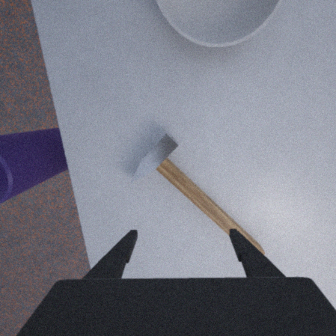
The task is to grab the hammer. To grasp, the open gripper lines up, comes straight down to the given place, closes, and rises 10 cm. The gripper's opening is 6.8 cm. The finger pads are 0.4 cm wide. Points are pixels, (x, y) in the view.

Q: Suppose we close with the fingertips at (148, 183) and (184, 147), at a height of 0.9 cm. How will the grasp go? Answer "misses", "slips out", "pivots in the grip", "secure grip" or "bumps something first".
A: secure grip
